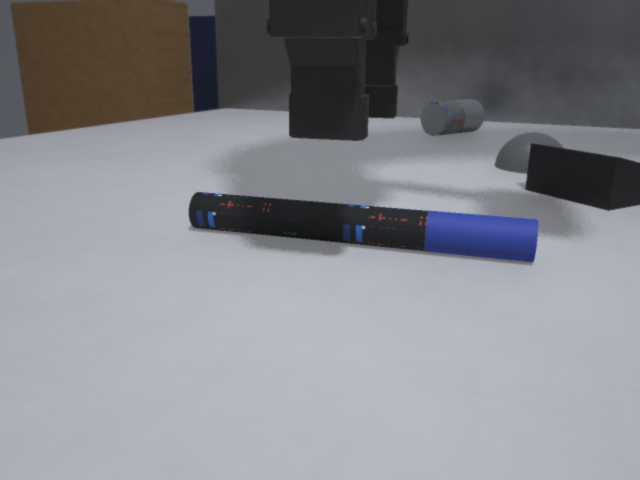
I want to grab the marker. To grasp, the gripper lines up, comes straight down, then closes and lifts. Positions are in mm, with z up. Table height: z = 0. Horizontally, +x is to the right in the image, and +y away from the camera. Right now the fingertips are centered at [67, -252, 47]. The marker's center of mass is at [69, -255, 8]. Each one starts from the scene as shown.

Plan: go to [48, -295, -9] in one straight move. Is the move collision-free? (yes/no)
no

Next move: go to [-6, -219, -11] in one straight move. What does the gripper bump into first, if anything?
The table

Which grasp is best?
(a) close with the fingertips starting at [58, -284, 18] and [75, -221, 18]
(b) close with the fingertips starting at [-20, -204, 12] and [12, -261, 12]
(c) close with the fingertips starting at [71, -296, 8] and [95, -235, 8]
(c)
